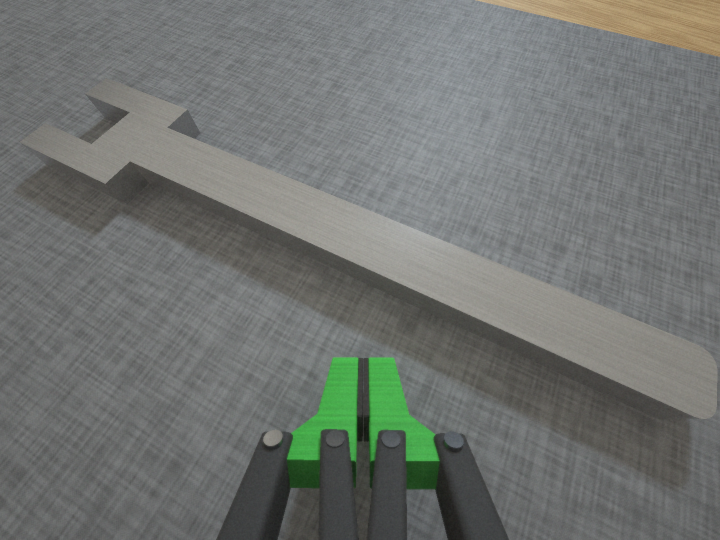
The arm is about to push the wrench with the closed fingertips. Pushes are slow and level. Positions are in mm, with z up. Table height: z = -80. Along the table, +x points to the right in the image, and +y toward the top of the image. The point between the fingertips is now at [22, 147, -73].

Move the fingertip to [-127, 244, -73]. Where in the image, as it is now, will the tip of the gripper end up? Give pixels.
[61, 165]

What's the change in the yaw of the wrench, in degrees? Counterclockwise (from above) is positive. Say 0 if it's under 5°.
0

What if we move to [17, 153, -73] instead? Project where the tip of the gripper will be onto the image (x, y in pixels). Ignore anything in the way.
[349, 352]

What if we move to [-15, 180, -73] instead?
[272, 285]
